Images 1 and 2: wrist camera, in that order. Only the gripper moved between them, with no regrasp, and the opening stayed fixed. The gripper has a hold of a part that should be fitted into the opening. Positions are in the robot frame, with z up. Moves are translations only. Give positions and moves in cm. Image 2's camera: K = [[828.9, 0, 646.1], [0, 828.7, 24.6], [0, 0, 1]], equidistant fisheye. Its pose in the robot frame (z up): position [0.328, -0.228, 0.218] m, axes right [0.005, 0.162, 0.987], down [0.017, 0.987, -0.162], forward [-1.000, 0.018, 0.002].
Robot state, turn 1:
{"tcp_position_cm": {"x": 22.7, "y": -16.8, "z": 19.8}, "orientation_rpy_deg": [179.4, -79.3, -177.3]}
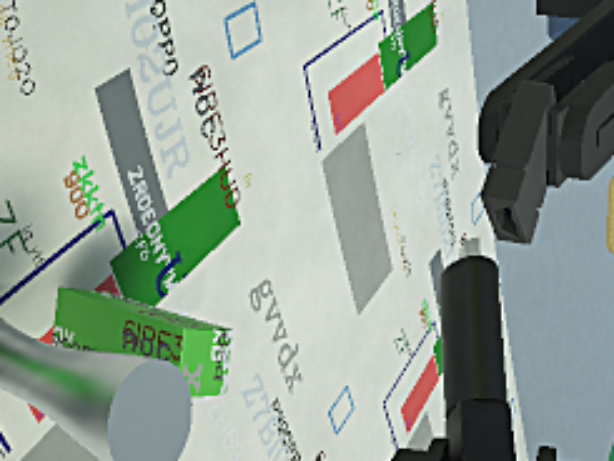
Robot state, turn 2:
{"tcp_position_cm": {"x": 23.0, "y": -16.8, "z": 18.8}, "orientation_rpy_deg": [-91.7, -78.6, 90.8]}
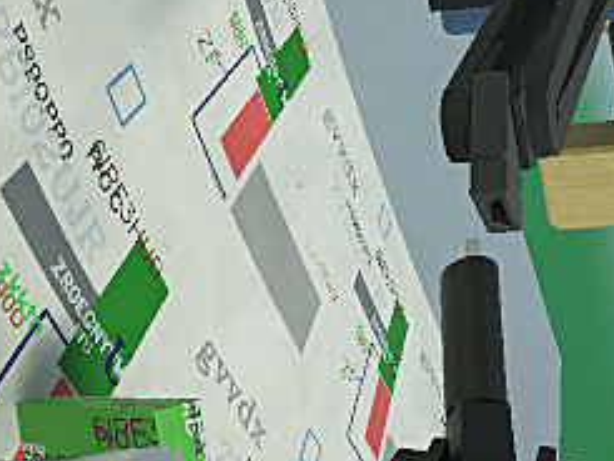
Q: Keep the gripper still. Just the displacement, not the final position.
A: {"x": 0.0, "y": 0.0, "z": 0.0}
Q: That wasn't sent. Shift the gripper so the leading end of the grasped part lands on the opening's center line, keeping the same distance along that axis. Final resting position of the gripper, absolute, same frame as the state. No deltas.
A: {"x": 23.0, "y": -16.8, "z": 19.3}
